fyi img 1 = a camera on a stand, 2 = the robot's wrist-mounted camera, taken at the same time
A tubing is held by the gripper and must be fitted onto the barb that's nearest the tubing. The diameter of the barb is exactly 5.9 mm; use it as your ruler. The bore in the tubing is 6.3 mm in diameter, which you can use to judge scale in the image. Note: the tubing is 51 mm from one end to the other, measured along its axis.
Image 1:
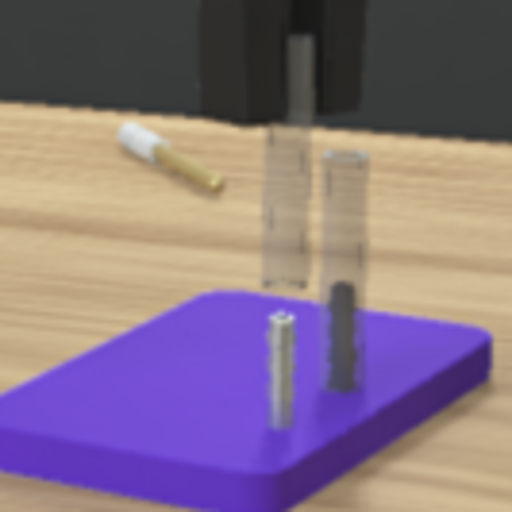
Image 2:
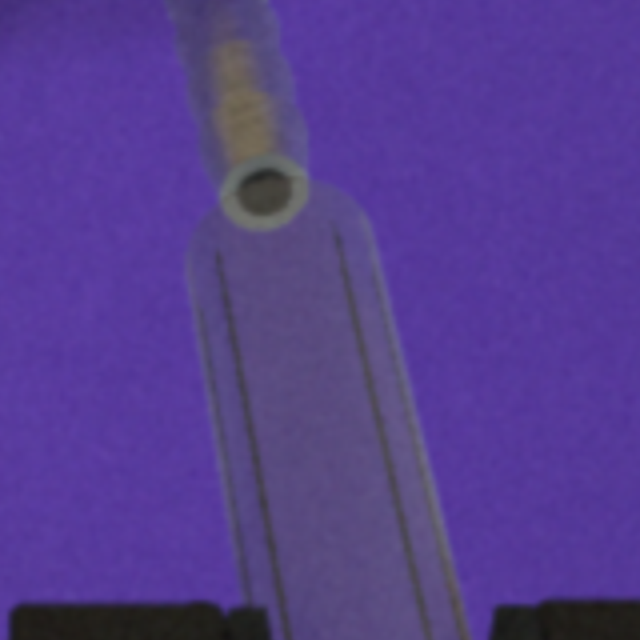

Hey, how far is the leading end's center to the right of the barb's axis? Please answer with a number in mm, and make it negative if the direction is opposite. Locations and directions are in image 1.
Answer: 0.4

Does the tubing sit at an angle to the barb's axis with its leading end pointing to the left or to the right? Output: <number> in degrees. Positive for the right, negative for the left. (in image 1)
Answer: -1

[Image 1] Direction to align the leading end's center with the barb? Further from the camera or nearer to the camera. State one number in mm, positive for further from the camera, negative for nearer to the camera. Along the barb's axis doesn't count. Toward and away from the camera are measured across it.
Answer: 0.2

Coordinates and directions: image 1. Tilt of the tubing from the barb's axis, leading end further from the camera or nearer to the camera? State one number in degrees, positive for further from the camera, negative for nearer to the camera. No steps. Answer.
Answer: -1

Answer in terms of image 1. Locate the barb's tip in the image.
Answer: (282, 317)

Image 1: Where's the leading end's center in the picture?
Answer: (284, 285)

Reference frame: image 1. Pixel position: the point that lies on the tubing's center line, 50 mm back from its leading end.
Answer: (290, 40)

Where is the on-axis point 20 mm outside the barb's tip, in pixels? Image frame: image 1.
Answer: (283, 221)

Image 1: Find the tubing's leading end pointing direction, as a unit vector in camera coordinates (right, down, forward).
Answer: [0.01, 0.98, 0.20]

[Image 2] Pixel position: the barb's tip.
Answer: (264, 192)

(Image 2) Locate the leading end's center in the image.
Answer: (278, 254)

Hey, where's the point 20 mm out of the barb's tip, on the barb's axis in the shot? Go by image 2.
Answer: (317, 408)

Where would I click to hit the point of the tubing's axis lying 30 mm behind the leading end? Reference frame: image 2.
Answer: (353, 617)

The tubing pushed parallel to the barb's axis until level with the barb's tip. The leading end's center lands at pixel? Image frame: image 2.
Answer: (262, 185)

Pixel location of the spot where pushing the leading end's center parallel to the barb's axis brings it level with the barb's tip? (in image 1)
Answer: (284, 317)
